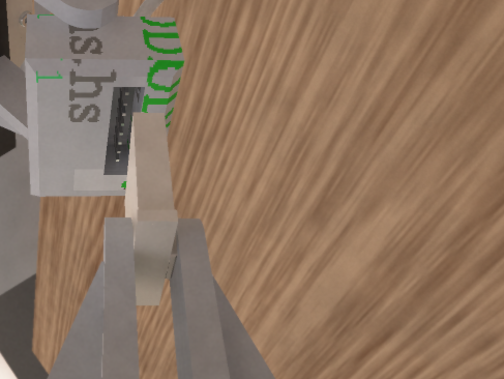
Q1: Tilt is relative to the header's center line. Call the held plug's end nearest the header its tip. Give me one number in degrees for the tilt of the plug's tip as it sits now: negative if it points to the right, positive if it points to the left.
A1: -3°
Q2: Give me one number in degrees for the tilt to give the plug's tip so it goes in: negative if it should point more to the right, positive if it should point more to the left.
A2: +3°
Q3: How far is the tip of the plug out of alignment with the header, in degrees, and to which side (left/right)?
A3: 3 degrees, right
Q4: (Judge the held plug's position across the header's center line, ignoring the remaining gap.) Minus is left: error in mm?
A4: 3 mm
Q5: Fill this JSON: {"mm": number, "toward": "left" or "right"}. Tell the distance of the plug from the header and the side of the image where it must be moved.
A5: {"mm": 3, "toward": "left"}
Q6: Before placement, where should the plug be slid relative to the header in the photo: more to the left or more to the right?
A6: It should be slid more to the left.
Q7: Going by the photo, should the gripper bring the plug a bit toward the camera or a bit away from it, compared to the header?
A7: A bit away from the camera, 4 mm.
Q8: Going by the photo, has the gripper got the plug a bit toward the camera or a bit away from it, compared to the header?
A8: A bit toward the camera, 4 mm.
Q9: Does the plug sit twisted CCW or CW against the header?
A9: It sits twisted 3° CCW.
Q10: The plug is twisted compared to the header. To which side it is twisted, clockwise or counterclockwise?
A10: Counterclockwise
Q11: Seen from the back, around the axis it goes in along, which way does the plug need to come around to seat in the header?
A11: Clockwise
